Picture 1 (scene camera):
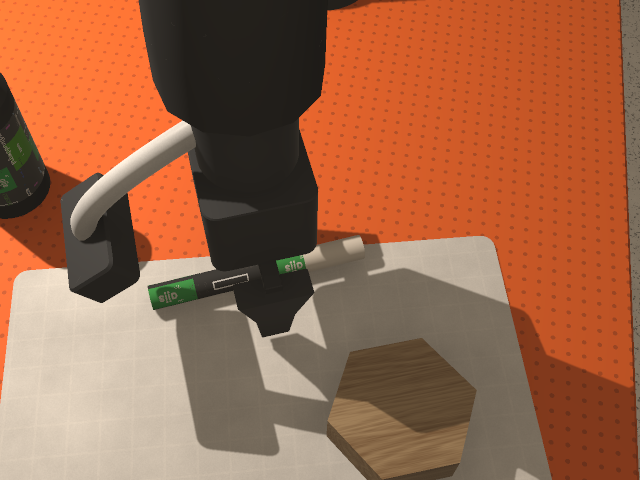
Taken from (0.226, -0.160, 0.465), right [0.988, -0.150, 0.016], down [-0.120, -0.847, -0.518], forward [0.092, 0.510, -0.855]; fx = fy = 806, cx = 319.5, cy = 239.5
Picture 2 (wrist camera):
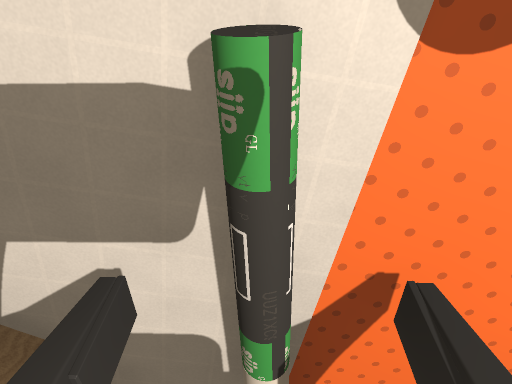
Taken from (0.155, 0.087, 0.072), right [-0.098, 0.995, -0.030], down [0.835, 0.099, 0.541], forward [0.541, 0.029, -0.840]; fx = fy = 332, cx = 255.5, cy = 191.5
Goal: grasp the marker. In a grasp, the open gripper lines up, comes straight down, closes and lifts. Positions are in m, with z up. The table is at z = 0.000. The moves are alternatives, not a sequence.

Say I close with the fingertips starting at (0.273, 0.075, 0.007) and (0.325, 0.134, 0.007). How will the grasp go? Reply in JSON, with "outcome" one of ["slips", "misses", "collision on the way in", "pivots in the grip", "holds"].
{"outcome": "slips"}

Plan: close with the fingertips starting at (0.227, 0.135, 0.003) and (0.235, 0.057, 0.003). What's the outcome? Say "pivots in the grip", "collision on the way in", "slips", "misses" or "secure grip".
secure grip

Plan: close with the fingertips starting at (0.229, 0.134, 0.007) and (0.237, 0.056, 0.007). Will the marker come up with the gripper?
Yes.

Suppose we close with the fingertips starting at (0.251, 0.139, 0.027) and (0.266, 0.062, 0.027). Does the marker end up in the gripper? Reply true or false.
false

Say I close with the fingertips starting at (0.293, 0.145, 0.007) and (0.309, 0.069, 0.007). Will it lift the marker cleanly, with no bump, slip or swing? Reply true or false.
true

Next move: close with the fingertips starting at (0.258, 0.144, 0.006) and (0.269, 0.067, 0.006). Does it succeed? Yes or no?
Yes

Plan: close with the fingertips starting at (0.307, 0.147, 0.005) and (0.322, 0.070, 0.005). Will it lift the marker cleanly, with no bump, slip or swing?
No.

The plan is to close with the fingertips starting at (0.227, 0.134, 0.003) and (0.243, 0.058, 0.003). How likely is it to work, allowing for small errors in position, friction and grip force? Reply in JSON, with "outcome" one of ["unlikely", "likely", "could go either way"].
{"outcome": "likely"}
